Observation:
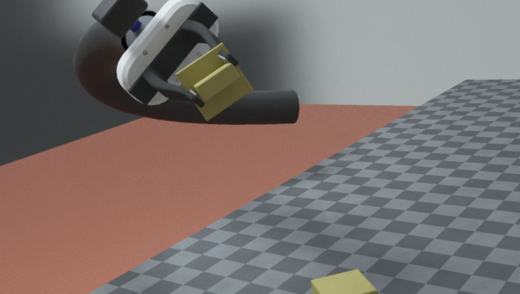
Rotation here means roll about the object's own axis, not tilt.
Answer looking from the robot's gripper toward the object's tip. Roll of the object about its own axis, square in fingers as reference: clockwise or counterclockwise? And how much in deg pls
16.6° counterclockwise
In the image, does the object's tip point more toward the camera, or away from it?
Toward
